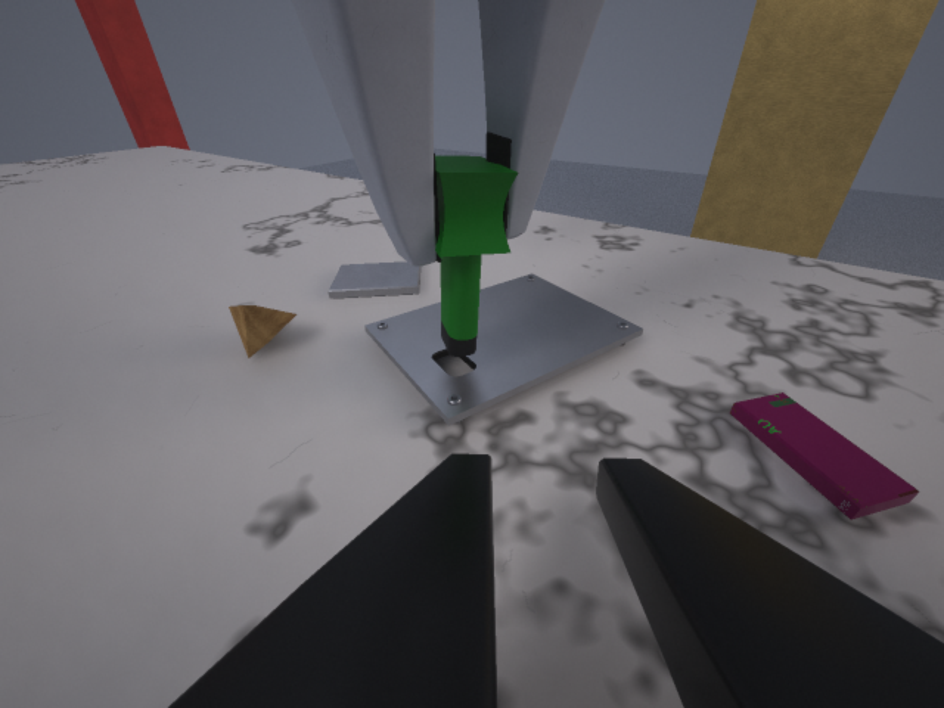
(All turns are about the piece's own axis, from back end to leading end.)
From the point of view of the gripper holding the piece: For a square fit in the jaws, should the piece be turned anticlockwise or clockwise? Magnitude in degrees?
Anticlockwise, 17 degrees
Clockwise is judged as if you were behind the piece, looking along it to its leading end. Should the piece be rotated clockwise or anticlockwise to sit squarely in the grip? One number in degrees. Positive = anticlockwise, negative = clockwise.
17
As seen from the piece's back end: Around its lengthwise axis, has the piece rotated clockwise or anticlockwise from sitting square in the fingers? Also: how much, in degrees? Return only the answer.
Clockwise, 17 degrees
